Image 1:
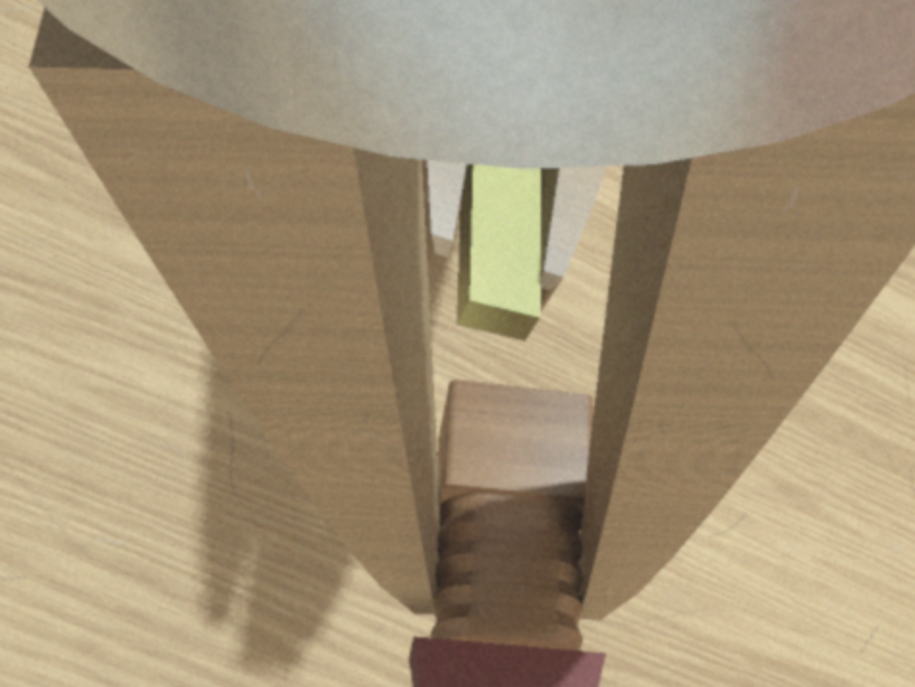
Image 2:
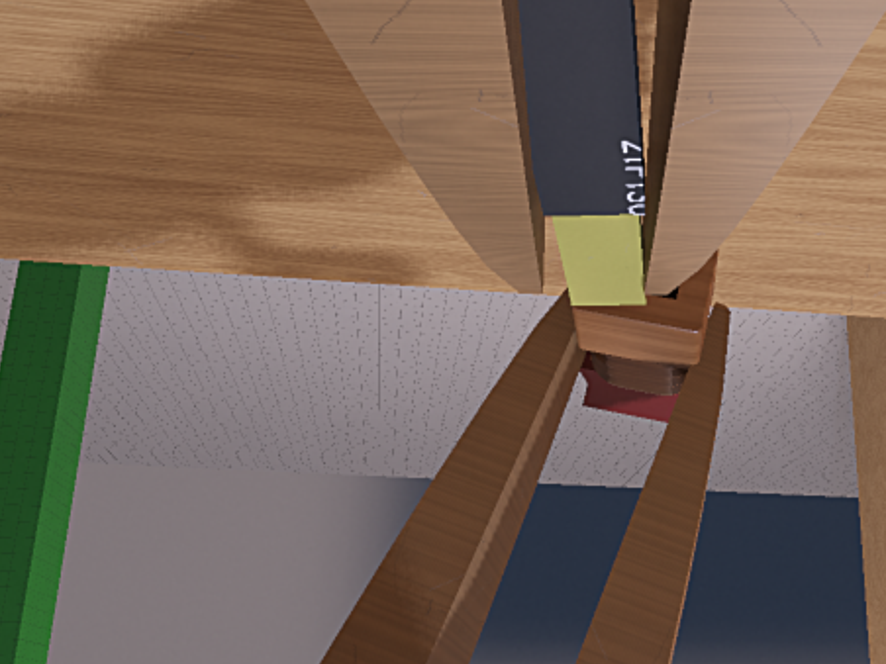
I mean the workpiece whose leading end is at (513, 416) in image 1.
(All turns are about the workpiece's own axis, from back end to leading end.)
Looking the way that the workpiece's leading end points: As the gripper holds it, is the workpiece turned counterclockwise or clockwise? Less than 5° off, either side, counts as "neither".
clockwise

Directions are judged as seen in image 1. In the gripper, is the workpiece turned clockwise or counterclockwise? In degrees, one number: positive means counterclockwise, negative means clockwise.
-8

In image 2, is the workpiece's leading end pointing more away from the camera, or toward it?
toward

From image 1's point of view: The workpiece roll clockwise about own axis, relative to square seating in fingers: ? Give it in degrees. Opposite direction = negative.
+8
